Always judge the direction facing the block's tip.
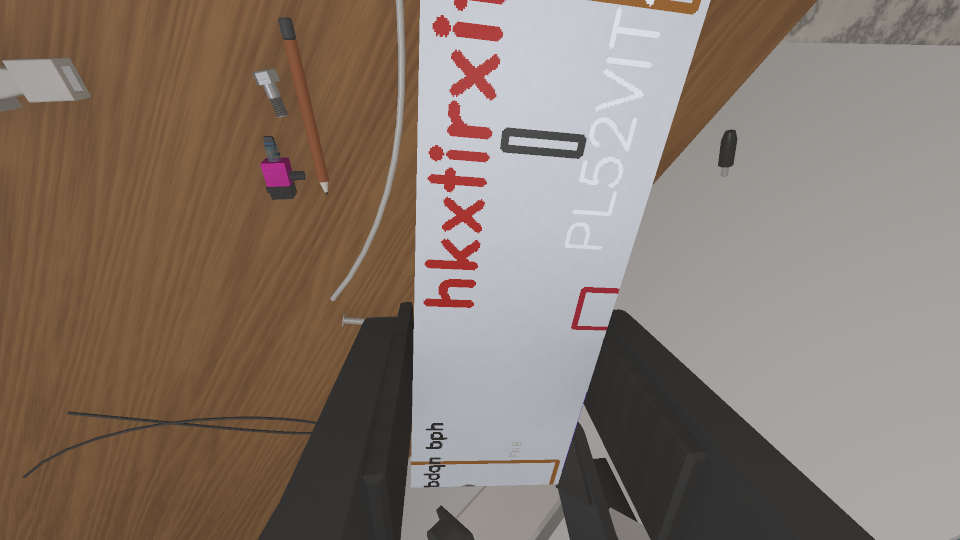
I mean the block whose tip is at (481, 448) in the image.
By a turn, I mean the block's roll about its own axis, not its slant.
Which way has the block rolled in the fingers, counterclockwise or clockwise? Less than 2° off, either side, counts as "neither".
neither
